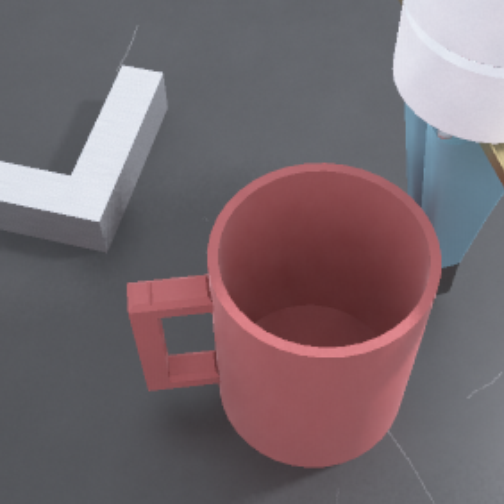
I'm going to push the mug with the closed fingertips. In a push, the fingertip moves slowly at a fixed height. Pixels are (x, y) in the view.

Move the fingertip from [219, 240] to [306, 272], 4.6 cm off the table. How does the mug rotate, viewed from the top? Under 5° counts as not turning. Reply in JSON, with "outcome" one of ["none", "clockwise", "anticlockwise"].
{"outcome": "clockwise"}
